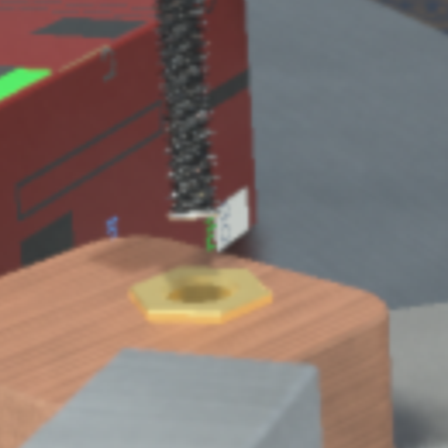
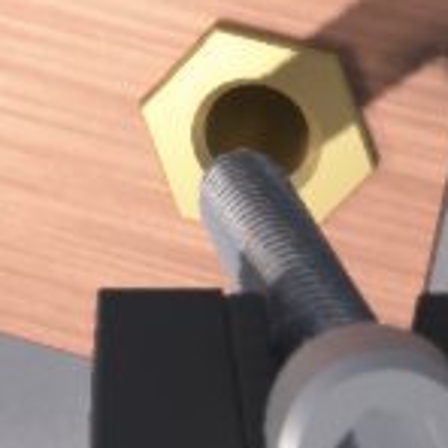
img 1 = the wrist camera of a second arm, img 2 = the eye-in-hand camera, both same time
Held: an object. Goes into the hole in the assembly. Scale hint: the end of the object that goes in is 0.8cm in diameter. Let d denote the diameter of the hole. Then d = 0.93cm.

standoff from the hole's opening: 10.8 mm
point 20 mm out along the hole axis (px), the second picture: (234, 249)
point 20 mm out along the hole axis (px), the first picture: (191, 155)
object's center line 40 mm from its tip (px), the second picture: (341, 377)
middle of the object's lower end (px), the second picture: (243, 196)
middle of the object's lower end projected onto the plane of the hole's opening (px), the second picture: (254, 140)
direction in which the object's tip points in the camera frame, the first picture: [0.08, 1.00, -0.02]
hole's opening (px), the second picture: (256, 139)

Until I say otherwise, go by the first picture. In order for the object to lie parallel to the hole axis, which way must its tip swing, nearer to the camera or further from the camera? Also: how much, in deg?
further, 17°

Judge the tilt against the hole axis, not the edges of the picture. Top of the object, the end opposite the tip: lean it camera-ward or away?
Camera-ward
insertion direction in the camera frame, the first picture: [0.07, 0.96, 0.28]
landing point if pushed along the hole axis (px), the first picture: (199, 289)

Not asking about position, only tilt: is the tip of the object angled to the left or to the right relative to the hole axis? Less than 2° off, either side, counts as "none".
none
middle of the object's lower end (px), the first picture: (194, 217)
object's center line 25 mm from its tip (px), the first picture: (181, 42)
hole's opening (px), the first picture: (199, 288)

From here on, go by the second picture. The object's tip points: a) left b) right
a

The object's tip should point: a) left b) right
b
